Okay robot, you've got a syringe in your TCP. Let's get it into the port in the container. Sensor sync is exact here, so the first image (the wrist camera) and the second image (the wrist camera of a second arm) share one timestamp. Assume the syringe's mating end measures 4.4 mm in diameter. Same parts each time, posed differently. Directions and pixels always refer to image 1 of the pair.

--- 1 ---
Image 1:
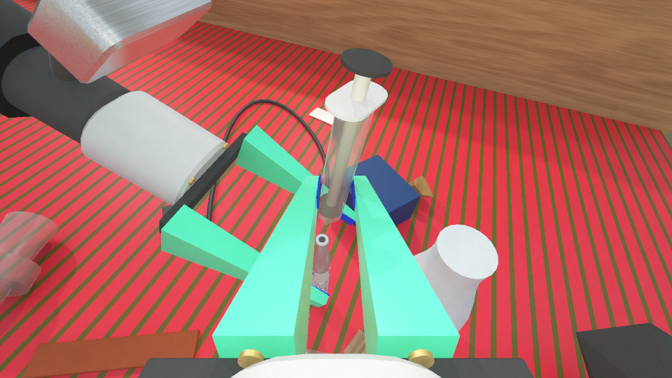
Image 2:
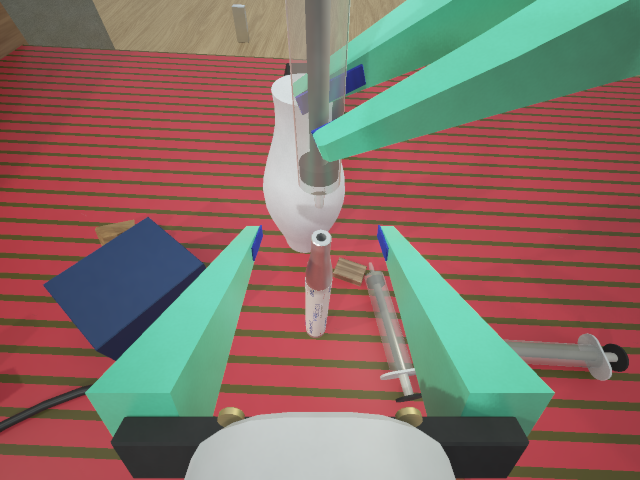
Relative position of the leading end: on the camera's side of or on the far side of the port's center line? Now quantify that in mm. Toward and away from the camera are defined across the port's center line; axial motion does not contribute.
1.0 mm to the far side
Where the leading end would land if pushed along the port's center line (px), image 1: (325, 238)
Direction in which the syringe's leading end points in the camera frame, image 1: [-0.17, 0.64, 0.75]
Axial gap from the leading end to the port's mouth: 19.4 mm

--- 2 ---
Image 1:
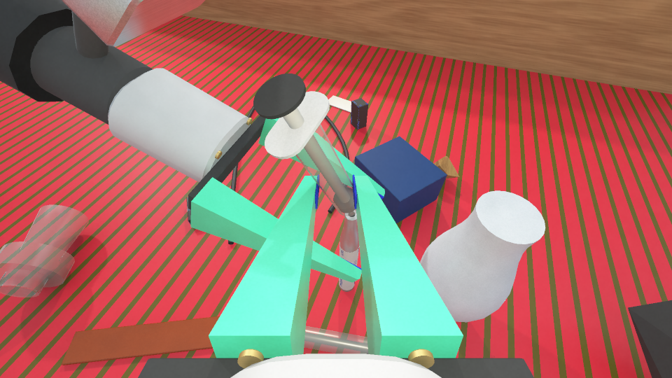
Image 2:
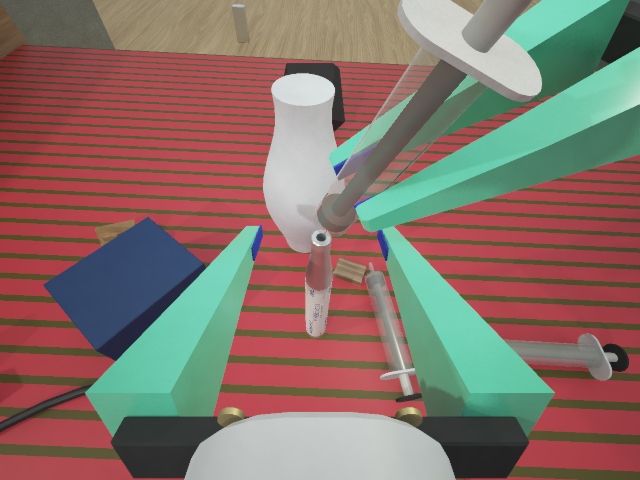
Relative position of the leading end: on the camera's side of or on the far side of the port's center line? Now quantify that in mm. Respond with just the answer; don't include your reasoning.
0.3 mm to the camera's side
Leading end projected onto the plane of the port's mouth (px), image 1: (353, 214)
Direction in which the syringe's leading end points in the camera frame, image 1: [0.29, 0.45, 0.85]
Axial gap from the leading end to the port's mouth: 3.2 mm

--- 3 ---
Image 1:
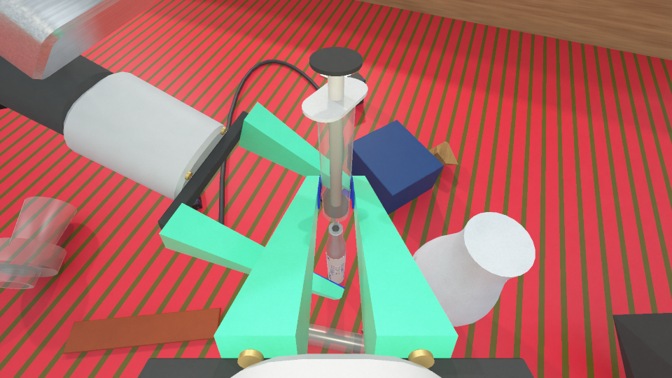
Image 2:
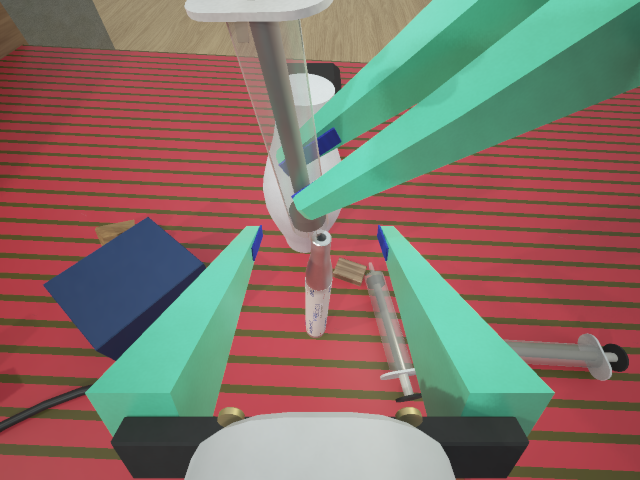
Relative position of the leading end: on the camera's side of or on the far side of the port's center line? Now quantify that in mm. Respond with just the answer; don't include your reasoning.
3.7 mm to the far side
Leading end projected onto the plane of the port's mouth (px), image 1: (336, 222)
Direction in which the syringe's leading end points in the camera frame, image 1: [0.00, 0.64, 0.77]
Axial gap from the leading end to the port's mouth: 0.4 mm
